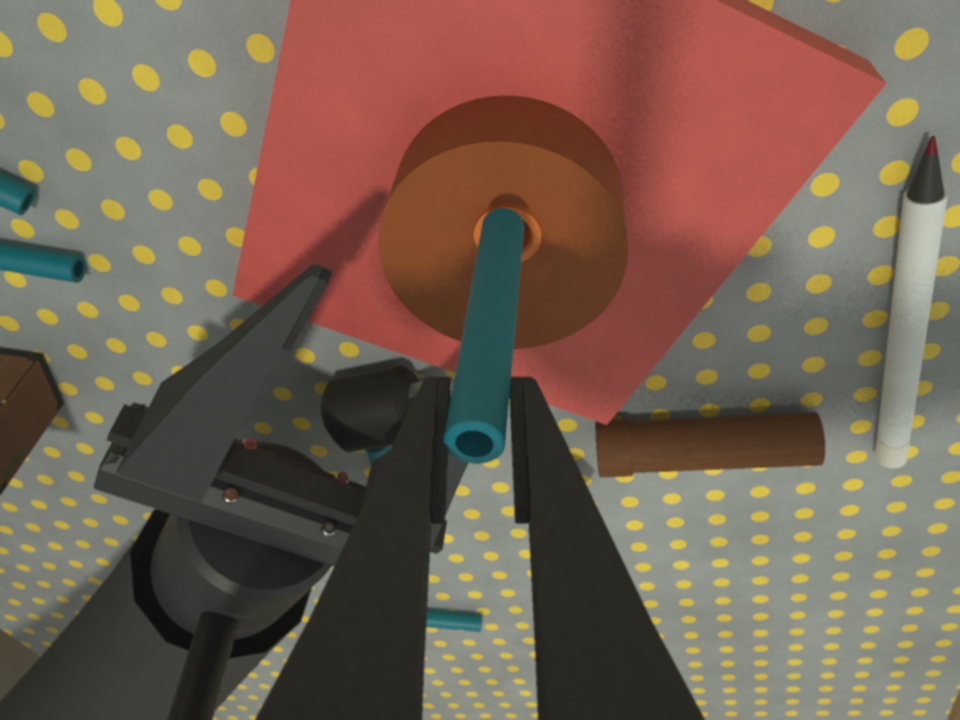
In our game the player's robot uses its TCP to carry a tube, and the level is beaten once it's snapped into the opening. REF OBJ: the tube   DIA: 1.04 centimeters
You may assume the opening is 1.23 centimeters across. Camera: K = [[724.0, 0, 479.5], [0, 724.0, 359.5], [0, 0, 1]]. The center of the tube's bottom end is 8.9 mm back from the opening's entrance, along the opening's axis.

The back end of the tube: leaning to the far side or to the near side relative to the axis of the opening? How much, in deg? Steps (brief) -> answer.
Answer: If it were straight, the tube would be seen about 33° from end-on
It's seen about 30° from end-on
Its back end leans 33 - 30 = 3° to the near side, so its tip points to the far side
Final answer: near side, 3 deg
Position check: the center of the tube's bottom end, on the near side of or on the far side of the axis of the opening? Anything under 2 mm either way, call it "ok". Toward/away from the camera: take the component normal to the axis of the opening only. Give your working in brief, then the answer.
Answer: Tip at (502, 226), opening at (507, 236)
Gap along the axis ≈ 8.9 mm
Pushed straight in, it lands at (505, 207)
Its miss has a component of 28.5 px to the near side
Scale that way ≈ 3.31 px/mm
Offset = 28.5 / 3.31 = 8.6 mm
Final answer: near side
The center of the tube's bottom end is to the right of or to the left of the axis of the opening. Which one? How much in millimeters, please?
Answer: left, 1.4 mm
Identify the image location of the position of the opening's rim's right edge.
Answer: (530, 239)
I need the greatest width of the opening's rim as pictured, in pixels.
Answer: 47 px
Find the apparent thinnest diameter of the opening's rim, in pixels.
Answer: 39 px
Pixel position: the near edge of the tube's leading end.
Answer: (505, 207)
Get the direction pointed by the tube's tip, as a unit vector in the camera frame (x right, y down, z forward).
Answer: [0.09, -0.64, 0.77]
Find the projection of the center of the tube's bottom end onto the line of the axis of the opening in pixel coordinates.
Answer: (505, 256)
